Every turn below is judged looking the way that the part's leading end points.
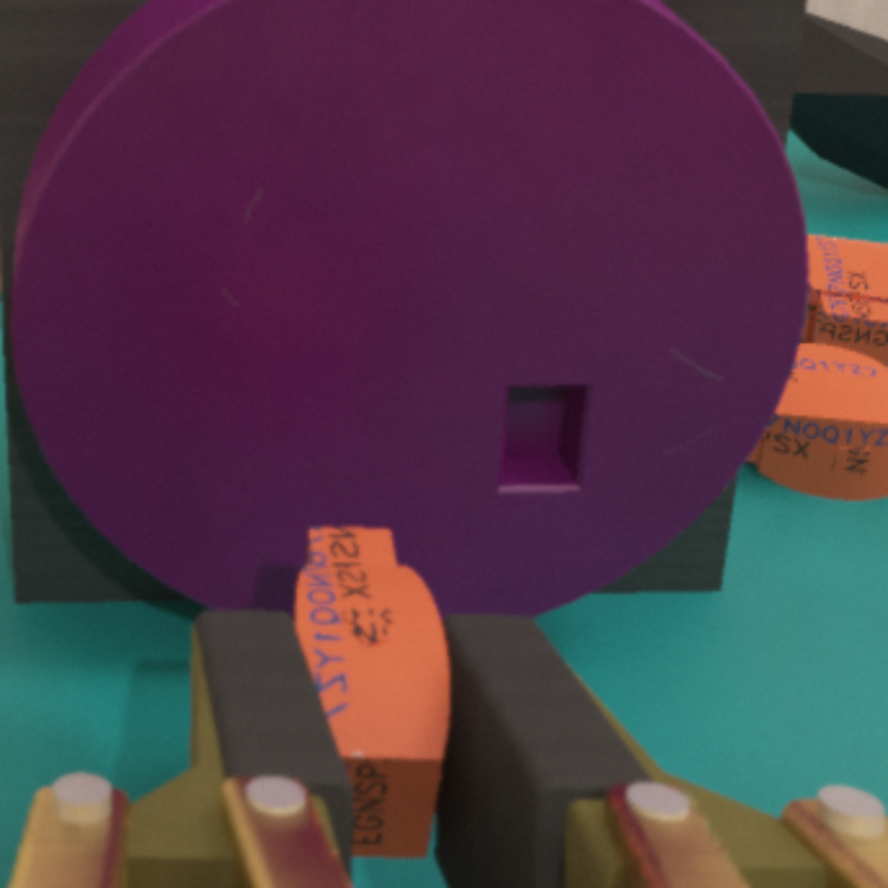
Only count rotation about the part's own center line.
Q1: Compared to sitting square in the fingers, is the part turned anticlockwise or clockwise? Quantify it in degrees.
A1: 3 degrees anticlockwise
